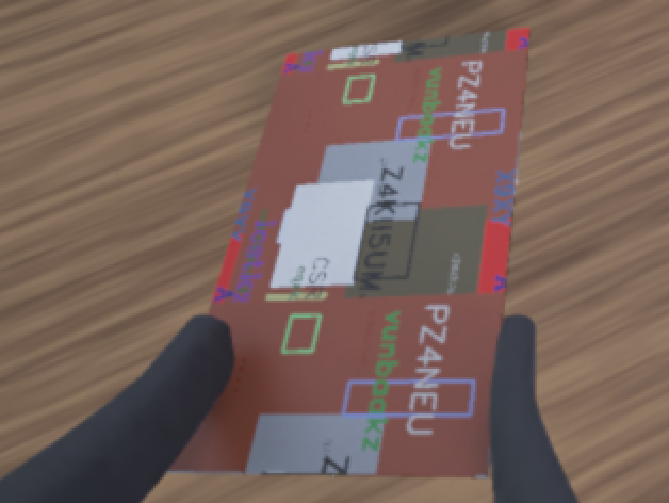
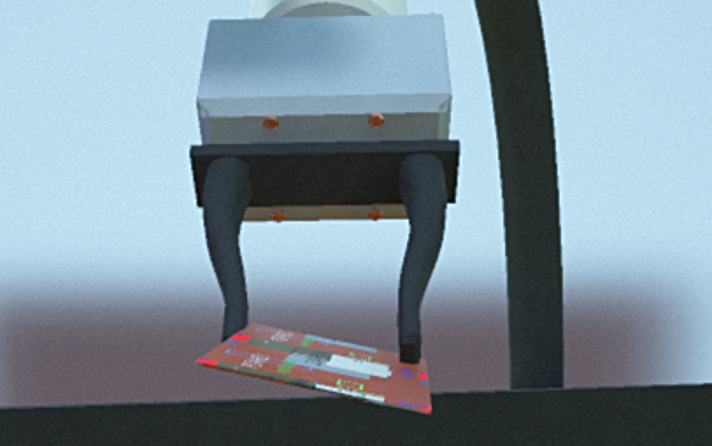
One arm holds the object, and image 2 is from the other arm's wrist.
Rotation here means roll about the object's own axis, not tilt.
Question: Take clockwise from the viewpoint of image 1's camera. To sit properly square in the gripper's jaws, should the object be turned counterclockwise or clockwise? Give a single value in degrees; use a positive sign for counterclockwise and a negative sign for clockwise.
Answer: -12
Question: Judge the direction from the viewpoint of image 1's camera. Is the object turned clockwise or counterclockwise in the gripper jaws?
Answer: counterclockwise
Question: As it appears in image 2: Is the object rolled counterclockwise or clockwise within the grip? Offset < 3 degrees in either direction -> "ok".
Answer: clockwise
